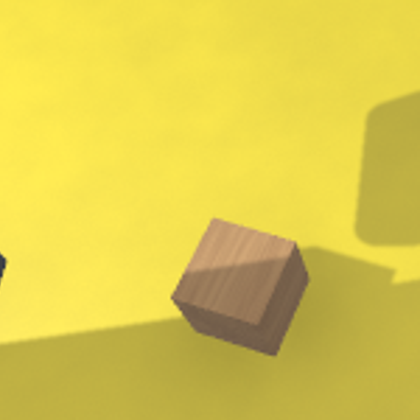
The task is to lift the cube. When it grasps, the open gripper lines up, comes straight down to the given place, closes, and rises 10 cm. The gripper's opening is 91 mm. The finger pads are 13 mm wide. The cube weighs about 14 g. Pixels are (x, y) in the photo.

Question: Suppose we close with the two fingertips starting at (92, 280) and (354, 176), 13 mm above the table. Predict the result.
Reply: It slips out as the fingers close.
